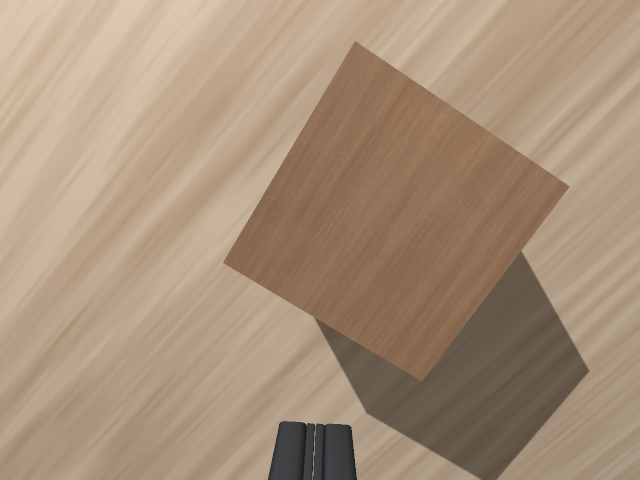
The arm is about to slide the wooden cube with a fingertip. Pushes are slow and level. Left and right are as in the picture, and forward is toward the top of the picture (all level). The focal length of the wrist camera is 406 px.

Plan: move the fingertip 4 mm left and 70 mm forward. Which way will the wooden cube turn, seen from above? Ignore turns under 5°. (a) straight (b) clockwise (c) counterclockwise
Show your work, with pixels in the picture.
The push goes from (315, 432) to (298, 184).
In the picture, it goes mostly up.
The center of mass is at (376, 209). Projected to the push's height, it's at (388, 222).
The push's line passes left of the center of mass.
Pushing up, left of the center of mass, turns it clockwise.
Answer: b
